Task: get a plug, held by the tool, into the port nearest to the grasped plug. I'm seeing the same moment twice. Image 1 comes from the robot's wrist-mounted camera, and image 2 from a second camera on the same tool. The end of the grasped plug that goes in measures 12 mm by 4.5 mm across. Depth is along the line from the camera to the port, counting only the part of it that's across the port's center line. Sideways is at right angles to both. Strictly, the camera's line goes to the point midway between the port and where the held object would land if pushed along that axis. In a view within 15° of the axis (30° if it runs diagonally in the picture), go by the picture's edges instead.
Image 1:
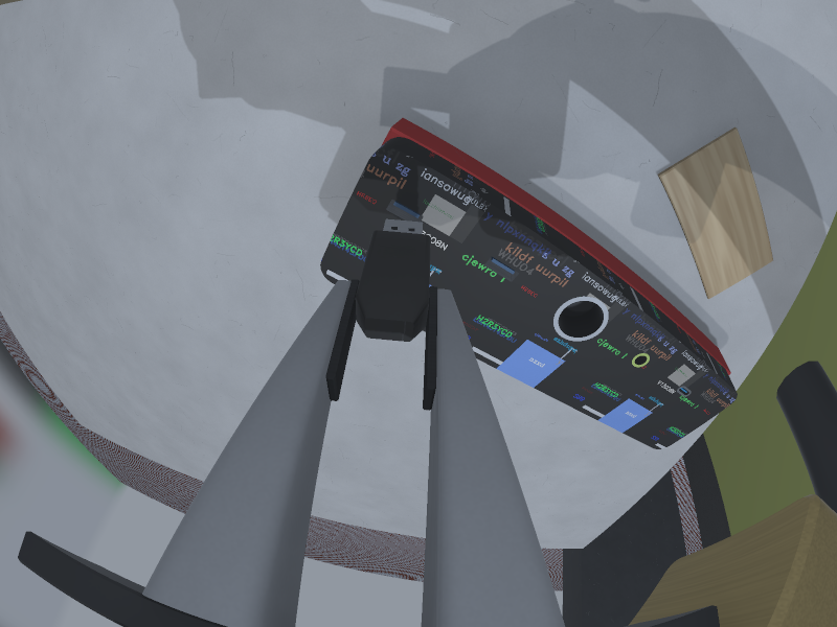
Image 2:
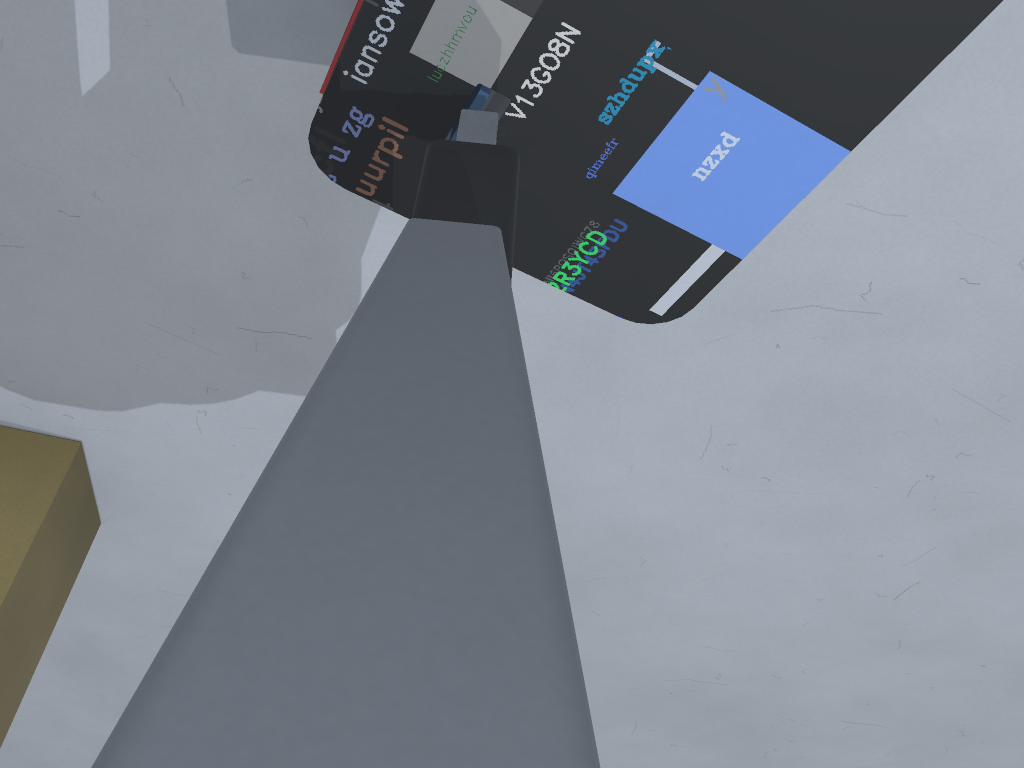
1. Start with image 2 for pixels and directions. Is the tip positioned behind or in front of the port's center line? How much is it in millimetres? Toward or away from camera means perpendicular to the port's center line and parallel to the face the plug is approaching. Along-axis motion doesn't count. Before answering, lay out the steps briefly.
Image 2: tip at [477, 154], port at [473, 126]
Image 1: tip at [403, 226], port at [404, 213]
Let g be the gap along the axis, d the offset away from image 2's camera, and s the offset to the right in image 2
s ≈ 1.1 mm
In image 2 it looks 3.1 mm out along the axis: 0.58 g + 0.81 d - 0.01 s = 3.1
In image 1 it looks 1.6 mm across the axis (right is positive): -0.98 d + 0.19 s = 1.6
Solving: g = 7.3 mm, d = -1.4 mm
Answer: in front, 1.4 mm
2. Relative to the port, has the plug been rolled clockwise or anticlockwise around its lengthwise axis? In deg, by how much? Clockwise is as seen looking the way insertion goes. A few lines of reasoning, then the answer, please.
Across its tip, its midline runs from [458, 152] to [495, 156]
Matched to the port, that would run from [460, 146] to [493, 162]
So it's rolled about 23° anticlockwise
Answer: anticlockwise, 23°
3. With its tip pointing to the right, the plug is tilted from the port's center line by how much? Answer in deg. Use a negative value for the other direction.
-2
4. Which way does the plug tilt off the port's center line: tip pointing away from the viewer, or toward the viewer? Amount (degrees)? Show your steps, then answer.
Tip at [477, 154]
10 mm back along its center line: [471, 197]
If it were straight, that would be at [465, 206]
The difference has a component of 8.6 px toward the viewer
At about 6.68 px/mm, that's 8.6 / 6.68 = 1.3 mm
Its rear end leans asin(1.3 / 10) = 7° that way, so its tip points away from the viewer
Answer: away, 7°
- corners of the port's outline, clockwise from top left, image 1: [392, 198], [423, 216], [417, 227], [385, 209]
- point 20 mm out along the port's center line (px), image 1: [391, 240]
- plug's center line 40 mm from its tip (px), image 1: [391, 309]
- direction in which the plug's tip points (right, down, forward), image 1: [0.04, -0.68, 0.73]
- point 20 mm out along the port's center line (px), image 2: [450, 227]
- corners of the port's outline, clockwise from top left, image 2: [478, 82], [511, 99], [469, 167], [438, 151]
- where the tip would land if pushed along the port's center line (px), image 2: [484, 119]
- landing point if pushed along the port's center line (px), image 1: [408, 217]
